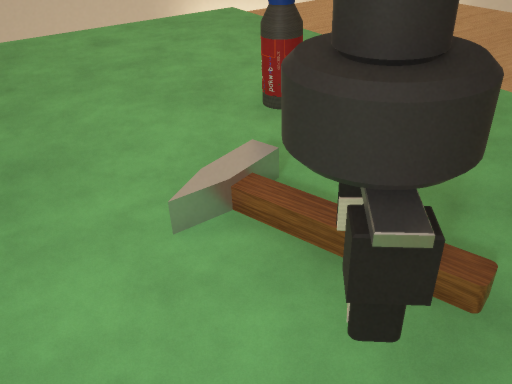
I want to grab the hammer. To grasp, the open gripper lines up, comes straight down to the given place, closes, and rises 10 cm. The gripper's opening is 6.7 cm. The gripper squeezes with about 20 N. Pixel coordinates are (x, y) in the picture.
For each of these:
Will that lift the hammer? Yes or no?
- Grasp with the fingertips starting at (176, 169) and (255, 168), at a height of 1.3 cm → No
